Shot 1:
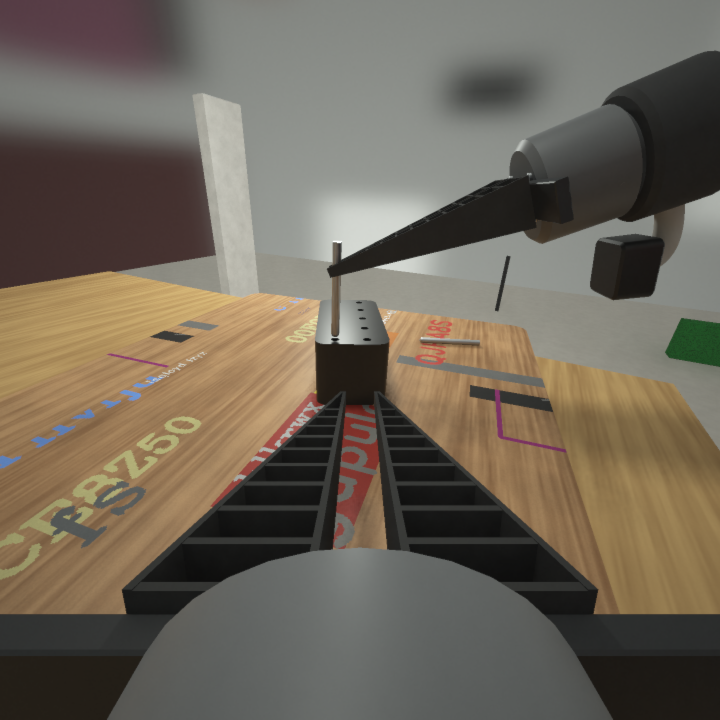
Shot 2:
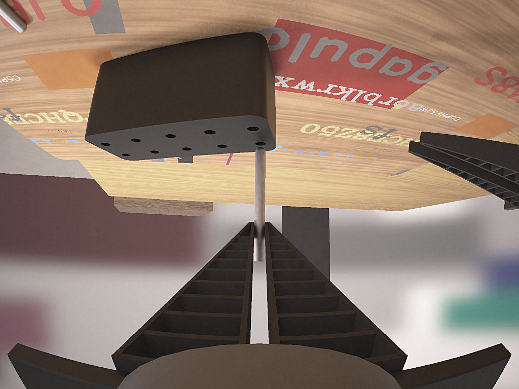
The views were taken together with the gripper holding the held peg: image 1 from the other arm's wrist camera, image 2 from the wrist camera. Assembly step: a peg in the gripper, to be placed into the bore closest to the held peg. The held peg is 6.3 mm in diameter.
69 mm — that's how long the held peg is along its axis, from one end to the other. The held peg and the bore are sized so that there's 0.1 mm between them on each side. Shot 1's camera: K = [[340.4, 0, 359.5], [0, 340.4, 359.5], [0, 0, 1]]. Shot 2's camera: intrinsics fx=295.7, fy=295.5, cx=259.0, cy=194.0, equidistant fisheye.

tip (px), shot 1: (335, 336)
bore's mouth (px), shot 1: (335, 339)
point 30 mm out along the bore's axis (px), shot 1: (335, 301)
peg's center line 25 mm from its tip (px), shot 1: (335, 304)
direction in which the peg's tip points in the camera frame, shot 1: [-0.05, 0.90, 0.43]
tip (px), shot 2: (260, 147)
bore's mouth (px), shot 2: (260, 143)
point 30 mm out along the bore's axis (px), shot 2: (260, 191)
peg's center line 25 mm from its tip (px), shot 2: (260, 186)
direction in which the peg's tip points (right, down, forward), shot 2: [0.01, -0.98, 0.19]
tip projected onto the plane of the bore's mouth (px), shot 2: (260, 143)
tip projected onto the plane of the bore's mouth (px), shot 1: (335, 339)
